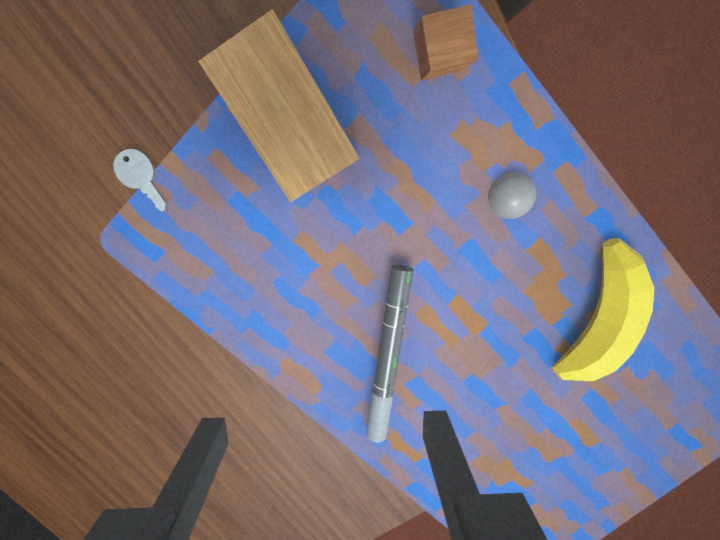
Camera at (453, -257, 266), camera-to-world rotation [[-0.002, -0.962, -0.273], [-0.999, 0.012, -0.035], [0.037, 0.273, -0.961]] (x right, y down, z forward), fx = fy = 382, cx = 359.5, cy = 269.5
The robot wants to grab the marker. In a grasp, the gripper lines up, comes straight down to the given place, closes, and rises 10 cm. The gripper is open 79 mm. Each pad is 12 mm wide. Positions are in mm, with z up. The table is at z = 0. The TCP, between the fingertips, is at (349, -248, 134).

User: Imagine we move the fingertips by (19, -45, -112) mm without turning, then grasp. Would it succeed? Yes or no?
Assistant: No
